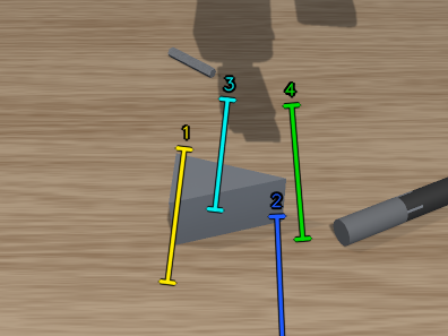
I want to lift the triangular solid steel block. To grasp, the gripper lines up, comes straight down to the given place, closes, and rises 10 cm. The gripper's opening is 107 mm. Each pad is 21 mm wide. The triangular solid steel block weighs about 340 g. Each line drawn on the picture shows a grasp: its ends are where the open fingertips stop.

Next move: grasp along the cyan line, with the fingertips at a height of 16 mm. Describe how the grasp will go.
A finger hits the triangular solid steel block on the way in.
